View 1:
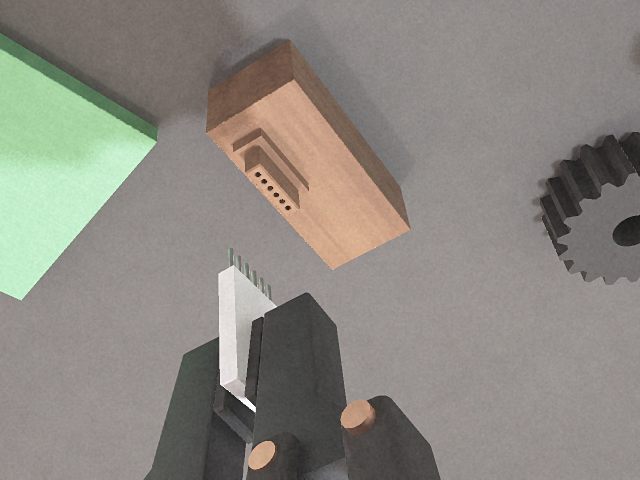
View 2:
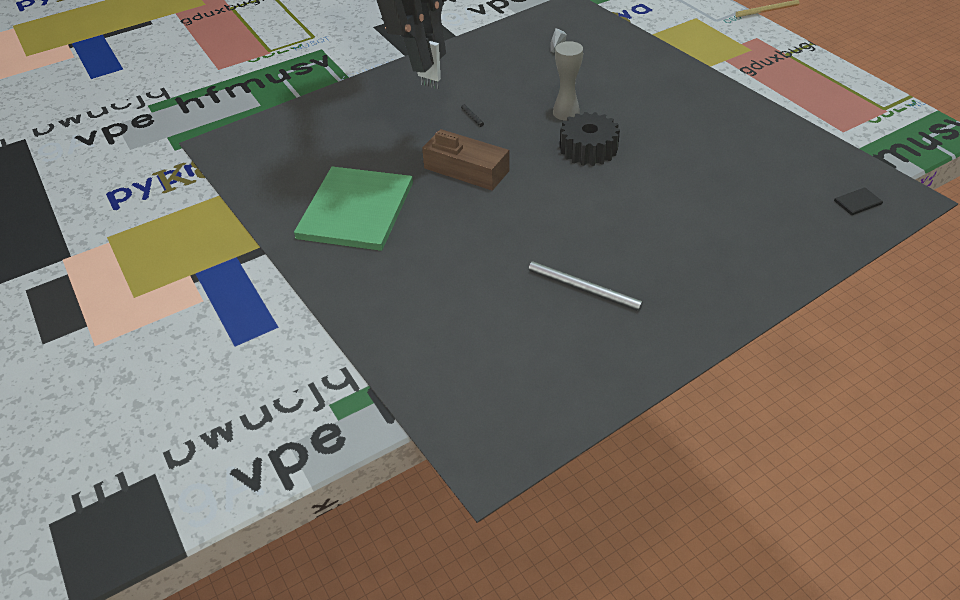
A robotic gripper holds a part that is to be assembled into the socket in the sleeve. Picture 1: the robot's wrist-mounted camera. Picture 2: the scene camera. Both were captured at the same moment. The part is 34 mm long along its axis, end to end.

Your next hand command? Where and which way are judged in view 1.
Move the part 0.6 cm to the right and 1.0 cm further from the camera. Then push it straight in.
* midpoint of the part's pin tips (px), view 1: [250, 268]
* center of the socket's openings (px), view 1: [273, 191]
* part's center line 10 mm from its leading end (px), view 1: [252, 304]
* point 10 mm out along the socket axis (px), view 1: [274, 218]
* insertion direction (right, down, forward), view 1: [-0.08, -0.67, 0.74]
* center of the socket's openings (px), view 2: [446, 135]
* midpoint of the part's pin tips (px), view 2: [429, 86]
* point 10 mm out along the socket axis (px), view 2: [445, 123]
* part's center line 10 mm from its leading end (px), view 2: [429, 73]
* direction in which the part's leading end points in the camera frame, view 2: [0.03, 0.72, 0.69]
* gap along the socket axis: 3.6 cm
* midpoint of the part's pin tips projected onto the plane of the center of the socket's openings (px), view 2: [433, 130]
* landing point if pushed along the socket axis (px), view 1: [247, 160]

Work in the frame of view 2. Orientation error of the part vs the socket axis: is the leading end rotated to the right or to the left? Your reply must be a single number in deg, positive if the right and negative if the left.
-1

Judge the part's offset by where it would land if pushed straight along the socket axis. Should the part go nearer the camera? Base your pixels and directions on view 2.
Yes

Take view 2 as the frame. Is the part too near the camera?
No

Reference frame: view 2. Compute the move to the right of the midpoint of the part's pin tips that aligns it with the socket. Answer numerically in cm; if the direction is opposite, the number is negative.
+0.9

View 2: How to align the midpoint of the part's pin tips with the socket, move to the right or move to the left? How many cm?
0.9 cm right
